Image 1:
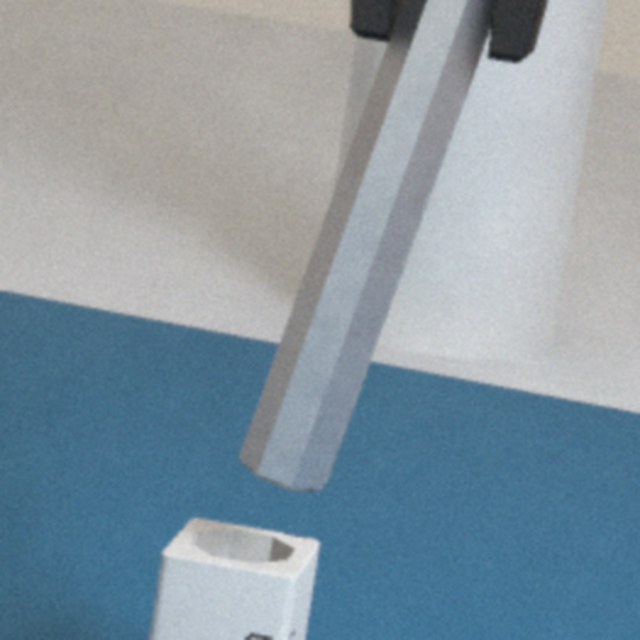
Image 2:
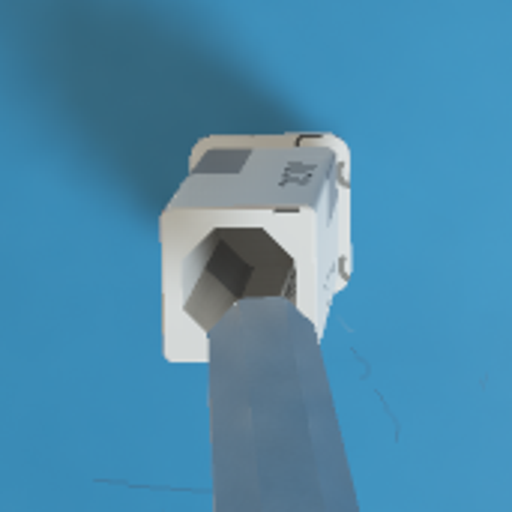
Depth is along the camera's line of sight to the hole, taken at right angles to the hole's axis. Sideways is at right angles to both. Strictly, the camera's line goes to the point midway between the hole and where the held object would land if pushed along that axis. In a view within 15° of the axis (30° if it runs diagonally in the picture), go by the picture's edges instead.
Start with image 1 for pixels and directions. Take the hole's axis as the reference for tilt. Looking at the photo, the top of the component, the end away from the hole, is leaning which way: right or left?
right
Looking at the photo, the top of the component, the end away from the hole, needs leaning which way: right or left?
left
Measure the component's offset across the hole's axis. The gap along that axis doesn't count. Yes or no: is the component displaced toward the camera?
Yes
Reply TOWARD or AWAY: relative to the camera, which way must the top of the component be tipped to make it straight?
AWAY
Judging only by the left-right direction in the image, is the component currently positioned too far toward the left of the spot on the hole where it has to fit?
No
